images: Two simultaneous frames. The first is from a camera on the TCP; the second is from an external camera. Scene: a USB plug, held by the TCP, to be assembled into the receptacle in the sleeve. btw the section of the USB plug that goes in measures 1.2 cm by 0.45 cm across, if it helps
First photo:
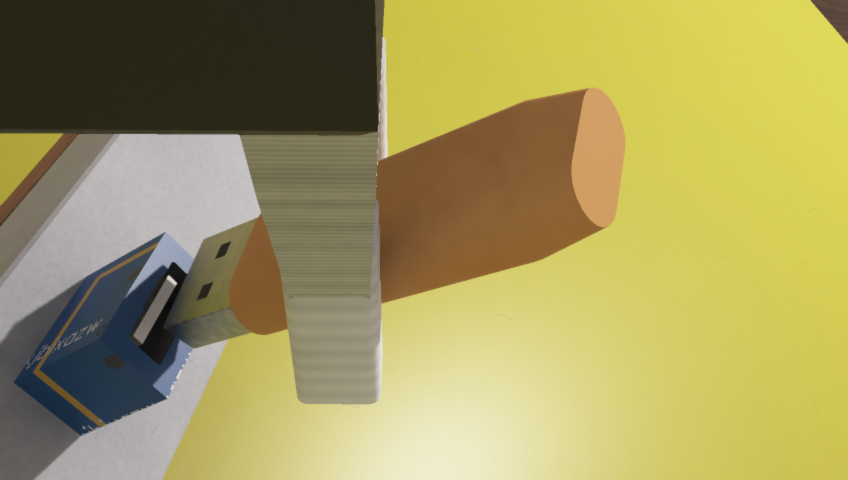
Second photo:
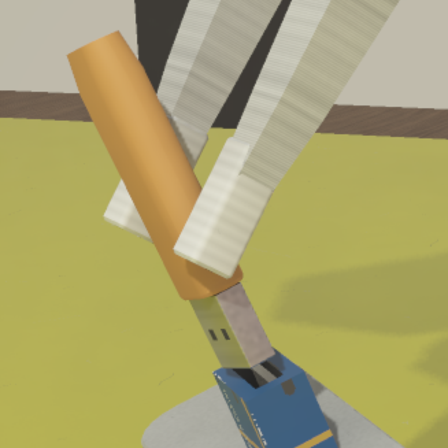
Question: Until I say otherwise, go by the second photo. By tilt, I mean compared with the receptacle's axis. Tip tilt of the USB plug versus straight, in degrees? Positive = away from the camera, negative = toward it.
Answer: -11°

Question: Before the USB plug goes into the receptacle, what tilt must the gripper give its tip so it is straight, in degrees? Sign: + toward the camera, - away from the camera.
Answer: -11°

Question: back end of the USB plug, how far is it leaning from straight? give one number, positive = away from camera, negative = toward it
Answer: +11°

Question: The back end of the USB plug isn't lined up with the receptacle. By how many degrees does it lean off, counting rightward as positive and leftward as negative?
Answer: -2°

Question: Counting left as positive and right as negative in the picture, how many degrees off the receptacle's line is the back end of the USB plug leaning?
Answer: 2°

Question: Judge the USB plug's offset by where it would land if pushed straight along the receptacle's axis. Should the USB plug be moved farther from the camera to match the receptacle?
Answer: Yes
